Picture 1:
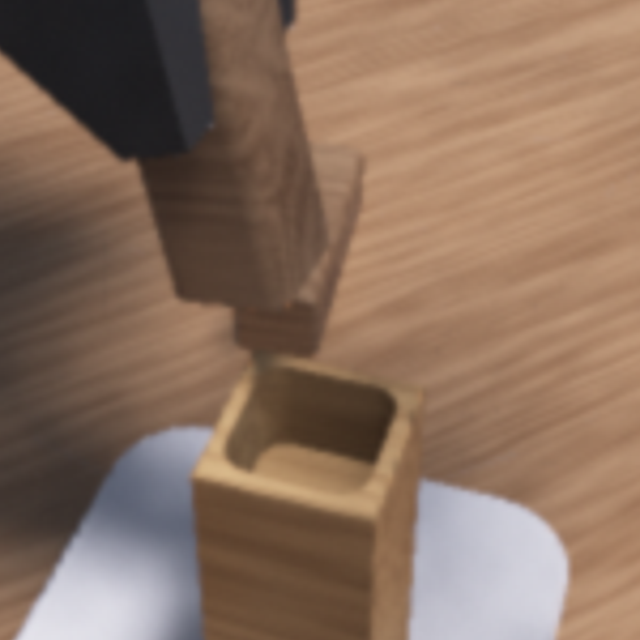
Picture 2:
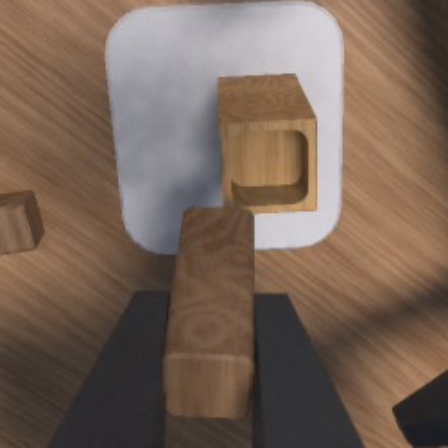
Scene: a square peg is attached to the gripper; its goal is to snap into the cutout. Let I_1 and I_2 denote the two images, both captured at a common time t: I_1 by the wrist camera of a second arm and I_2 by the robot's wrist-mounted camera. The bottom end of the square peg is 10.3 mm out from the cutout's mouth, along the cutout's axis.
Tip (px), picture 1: (254, 271)
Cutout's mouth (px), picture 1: (311, 427)
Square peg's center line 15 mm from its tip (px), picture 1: (225, 157)
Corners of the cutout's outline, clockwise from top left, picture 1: (265, 360), (405, 392), (362, 501), (213, 464)
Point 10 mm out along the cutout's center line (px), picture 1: (311, 362)
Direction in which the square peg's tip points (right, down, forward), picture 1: [0.19, 0.82, 0.53]
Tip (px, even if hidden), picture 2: (218, 235)
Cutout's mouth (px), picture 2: (269, 168)
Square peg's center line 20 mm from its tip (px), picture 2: (213, 296)
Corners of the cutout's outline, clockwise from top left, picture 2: (228, 132), (308, 128), (308, 203), (232, 207)
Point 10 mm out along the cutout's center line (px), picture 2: (272, 183)
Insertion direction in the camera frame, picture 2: [-0.02, -0.42, 0.91]
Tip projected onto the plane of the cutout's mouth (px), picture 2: (217, 217)
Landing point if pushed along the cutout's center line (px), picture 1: (257, 338)
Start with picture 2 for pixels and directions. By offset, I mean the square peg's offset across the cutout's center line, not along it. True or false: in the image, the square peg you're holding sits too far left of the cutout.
True
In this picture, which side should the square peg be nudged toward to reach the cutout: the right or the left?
It should be nudged toward the right.
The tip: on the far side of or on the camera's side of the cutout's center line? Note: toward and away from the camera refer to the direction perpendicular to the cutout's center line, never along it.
Far side
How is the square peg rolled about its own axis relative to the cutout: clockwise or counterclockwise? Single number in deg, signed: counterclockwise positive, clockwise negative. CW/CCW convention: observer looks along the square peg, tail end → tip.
-4.3
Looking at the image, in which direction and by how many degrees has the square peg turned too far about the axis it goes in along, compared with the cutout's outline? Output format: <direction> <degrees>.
clockwise 4.3
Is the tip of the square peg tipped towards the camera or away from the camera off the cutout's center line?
Towards
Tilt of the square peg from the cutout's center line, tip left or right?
Right
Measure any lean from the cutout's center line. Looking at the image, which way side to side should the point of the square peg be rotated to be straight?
Left
